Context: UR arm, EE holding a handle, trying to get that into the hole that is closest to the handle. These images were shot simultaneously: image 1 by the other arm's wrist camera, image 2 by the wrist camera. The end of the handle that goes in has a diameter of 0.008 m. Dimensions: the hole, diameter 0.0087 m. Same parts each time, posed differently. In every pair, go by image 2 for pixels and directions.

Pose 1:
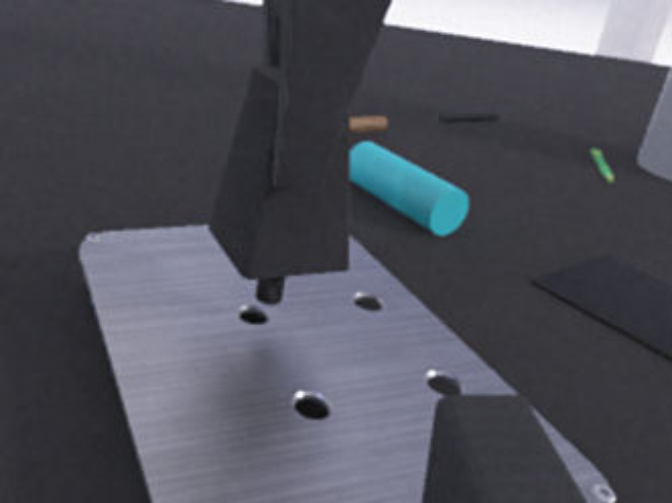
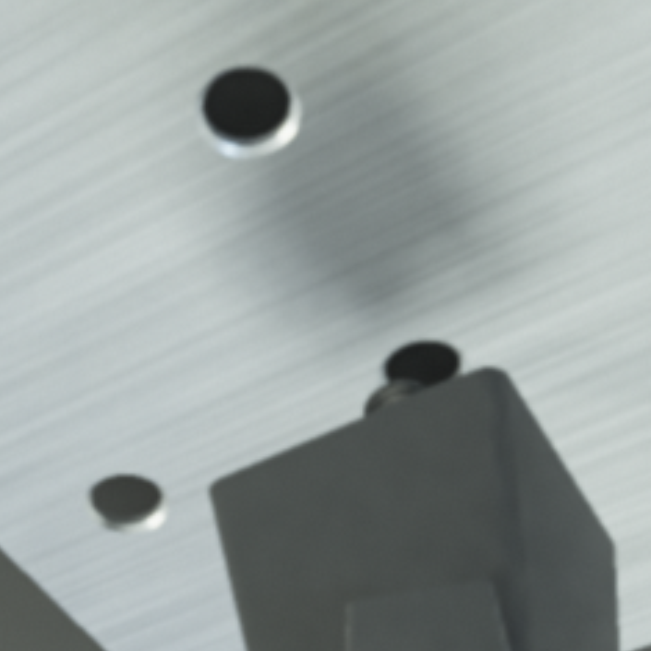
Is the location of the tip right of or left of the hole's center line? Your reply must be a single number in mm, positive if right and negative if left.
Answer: -3.0
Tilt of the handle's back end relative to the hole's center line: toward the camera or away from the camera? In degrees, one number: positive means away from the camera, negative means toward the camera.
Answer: 1.1
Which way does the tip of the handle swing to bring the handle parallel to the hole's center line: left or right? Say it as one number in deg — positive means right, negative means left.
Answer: 0.0

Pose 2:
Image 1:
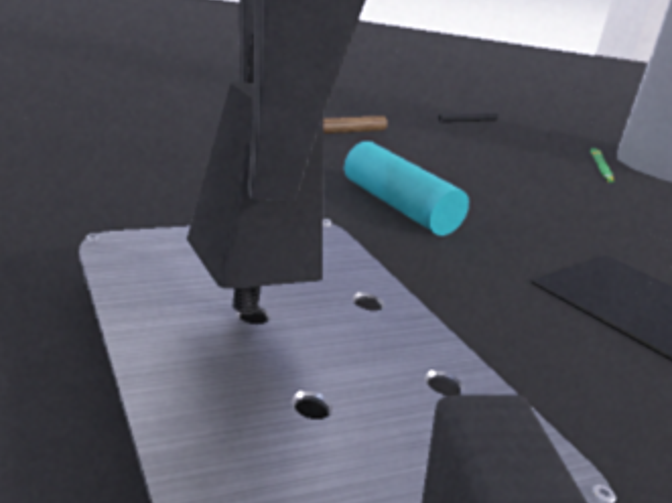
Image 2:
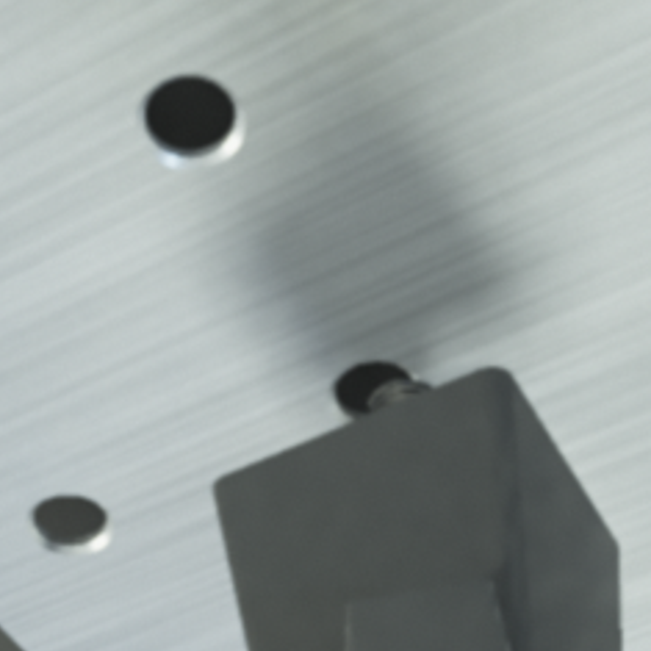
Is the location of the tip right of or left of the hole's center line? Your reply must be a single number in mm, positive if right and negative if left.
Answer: 3.0
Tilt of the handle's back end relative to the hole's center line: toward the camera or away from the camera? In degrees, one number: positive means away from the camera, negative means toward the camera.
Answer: 1.9
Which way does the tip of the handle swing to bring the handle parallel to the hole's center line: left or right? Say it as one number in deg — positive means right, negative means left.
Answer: -0.7

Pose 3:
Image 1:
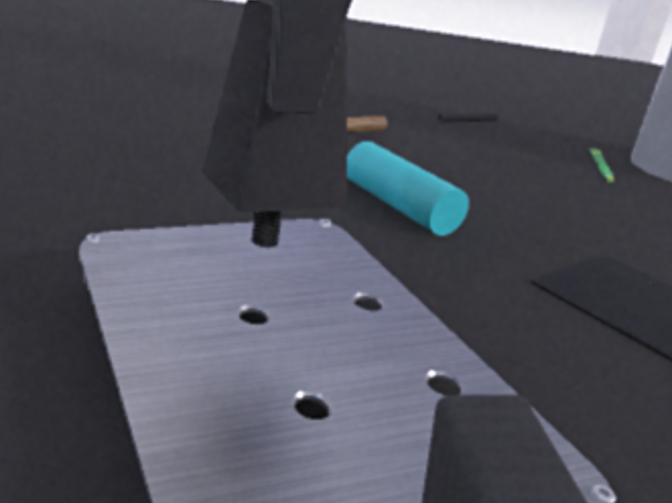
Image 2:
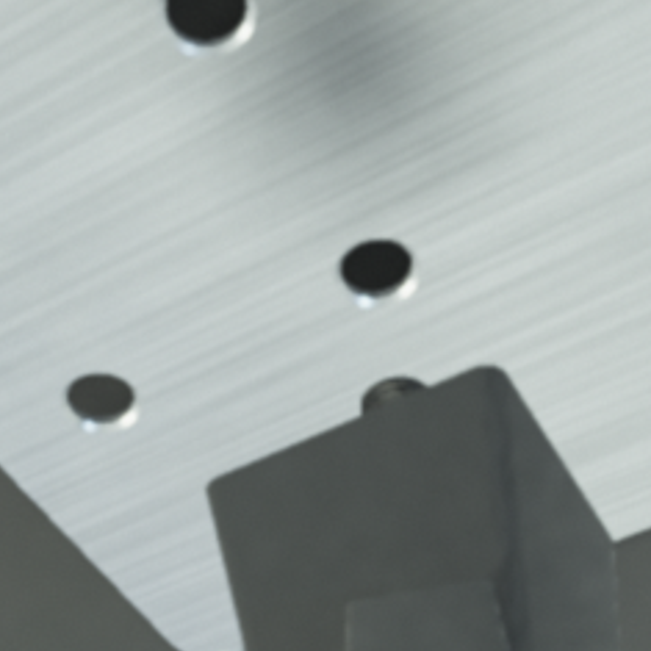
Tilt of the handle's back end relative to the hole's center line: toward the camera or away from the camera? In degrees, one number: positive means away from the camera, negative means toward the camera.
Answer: 2.7
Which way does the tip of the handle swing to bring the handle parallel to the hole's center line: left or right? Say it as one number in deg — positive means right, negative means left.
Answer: 0.4

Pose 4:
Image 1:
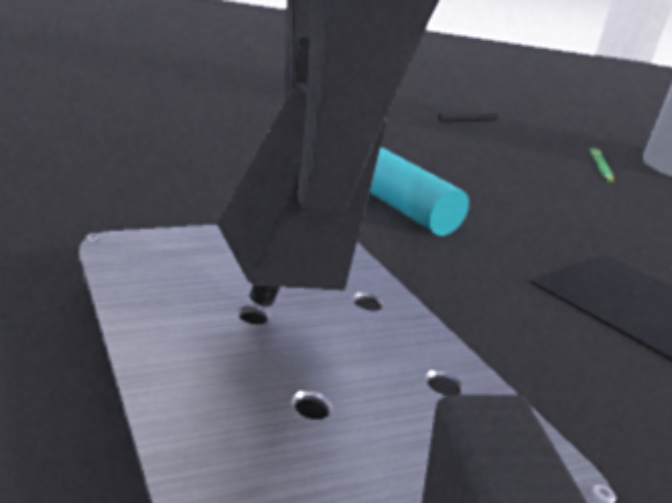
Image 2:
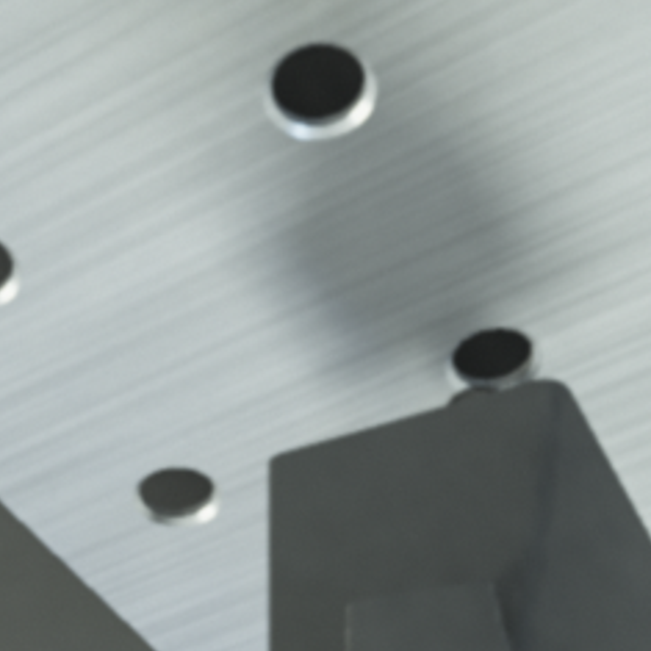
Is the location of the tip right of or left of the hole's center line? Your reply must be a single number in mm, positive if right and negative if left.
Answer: -2.1
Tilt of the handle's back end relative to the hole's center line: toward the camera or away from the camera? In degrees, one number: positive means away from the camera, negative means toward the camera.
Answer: -3.6
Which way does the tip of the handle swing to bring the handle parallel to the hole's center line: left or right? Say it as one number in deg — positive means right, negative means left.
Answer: -11.1

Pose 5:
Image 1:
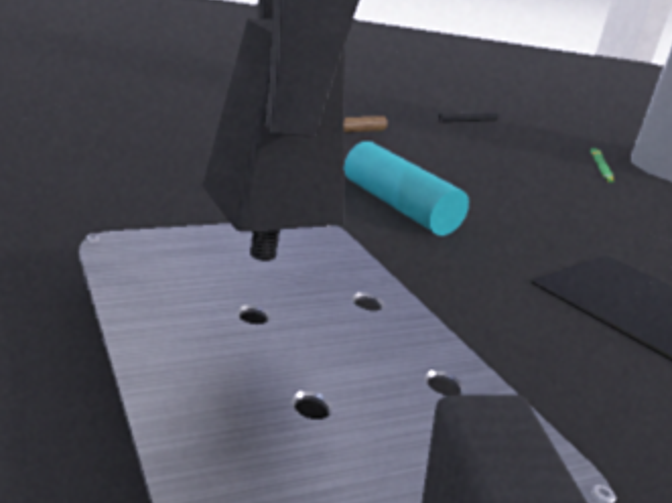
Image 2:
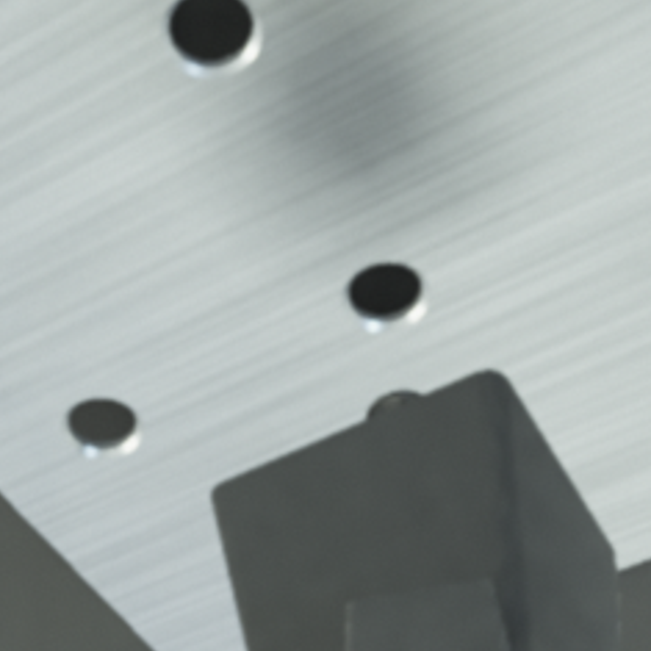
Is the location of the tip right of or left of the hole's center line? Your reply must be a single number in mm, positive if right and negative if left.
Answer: -0.2
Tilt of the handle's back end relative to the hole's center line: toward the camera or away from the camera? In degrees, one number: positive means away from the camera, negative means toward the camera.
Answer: 0.0
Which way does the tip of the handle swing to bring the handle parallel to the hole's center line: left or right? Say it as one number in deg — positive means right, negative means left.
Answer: 0.0
